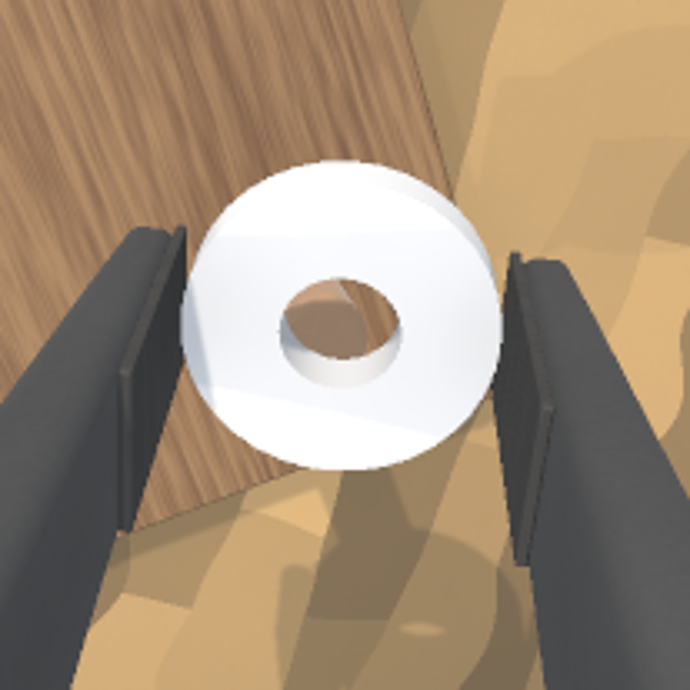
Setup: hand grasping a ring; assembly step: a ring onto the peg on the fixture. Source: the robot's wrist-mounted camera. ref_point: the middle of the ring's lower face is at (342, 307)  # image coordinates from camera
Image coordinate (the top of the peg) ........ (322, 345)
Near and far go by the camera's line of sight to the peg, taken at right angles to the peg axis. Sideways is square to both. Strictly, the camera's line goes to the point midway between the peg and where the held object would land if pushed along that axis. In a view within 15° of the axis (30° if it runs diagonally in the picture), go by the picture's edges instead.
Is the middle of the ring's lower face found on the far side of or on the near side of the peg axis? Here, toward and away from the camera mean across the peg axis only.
near side
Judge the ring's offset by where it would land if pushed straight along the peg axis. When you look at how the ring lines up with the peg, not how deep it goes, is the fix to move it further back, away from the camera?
Yes
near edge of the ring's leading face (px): (268, 177)
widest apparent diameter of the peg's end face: 79 px
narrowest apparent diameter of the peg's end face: 71 px
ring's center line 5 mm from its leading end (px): (340, 327)
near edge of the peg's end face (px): (303, 314)
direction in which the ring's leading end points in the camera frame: [0.06, -0.45, 0.89]
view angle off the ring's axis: 25°
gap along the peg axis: 14.3 mm
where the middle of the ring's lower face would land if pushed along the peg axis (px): (316, 267)
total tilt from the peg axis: 15°
